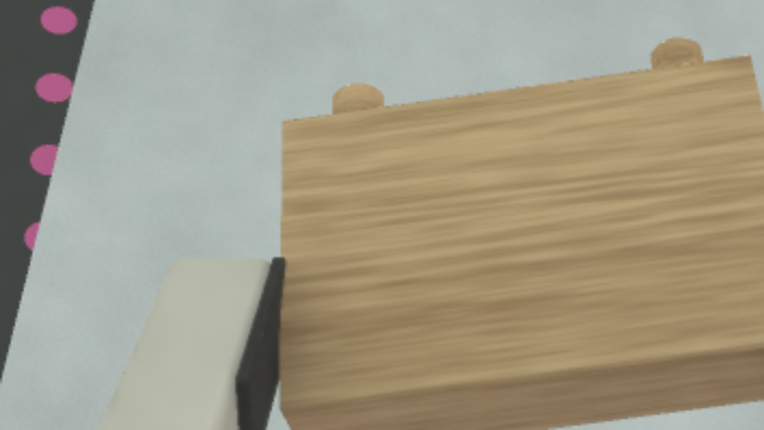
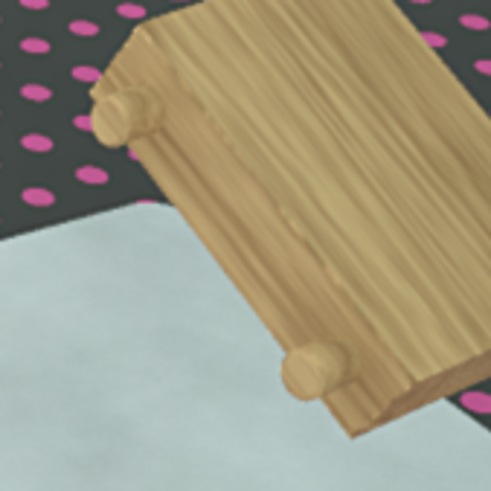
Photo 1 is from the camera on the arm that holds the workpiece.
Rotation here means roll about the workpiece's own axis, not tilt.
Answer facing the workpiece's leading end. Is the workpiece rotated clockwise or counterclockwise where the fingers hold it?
clockwise

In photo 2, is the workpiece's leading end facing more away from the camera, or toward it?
toward

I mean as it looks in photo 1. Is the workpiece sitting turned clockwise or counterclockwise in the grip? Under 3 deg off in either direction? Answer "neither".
counterclockwise

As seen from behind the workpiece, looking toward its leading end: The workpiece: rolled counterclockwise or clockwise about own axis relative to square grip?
counterclockwise
